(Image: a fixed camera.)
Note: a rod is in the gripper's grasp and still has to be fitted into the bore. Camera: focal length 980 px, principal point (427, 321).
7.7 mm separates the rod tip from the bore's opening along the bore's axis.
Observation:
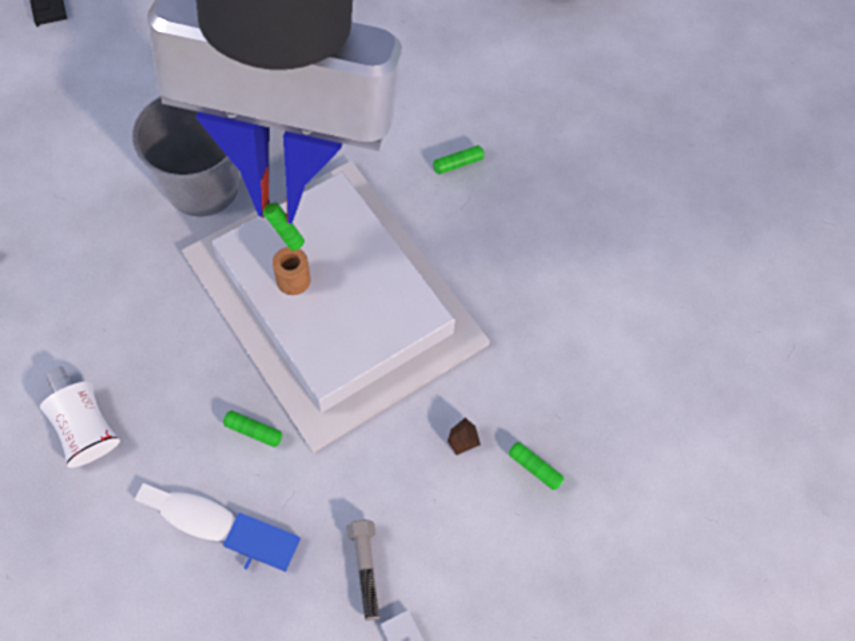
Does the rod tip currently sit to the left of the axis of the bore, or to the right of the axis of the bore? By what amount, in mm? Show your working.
Tip at (297, 244), bore at (290, 261)
Gap along the axis ≈ 7.7 mm
Pushed straight in, it lands at (298, 252)
Its miss has a component of 9.8 px right
Scale that way ≈ 1.9 px/mm
Offset = 9.8 / 1.9 = 5.2 mm
Answer: Right, 5.2 mm

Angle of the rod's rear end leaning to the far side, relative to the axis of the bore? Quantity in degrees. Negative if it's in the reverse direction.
10

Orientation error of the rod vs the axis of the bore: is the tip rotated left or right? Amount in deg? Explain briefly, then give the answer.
Tip at (297, 244)
30 mm back along its center line: (271, 210)
If it were straight, that would be at (292, 213)
The difference has a component of 19.8 px left
At about 2.03 px/mm, that's 19.8 / 2.03 = 9.8 mm
Its rear end leans asin(9.8 / 30) = 19° that way, so its tip points right
Answer: Right, 19 degrees

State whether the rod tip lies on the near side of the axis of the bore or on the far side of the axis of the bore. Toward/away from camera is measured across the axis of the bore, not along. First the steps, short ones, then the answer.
Tip at (297, 244), bore at (290, 261)
Gap along the axis ≈ 7.7 mm
Pushed straight in, it lands at (298, 252)
Its miss has a component of 8.2 px to the far side
Scale that way ≈ 1.64 px/mm
Offset = 8.2 / 1.64 = 5.0 mm
Answer: Far side

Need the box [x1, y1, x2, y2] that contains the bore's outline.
[280, 253, 299, 270]

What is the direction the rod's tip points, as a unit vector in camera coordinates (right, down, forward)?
[0.32, 0.50, 0.80]

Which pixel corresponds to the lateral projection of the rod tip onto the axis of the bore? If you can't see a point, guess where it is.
(288, 254)
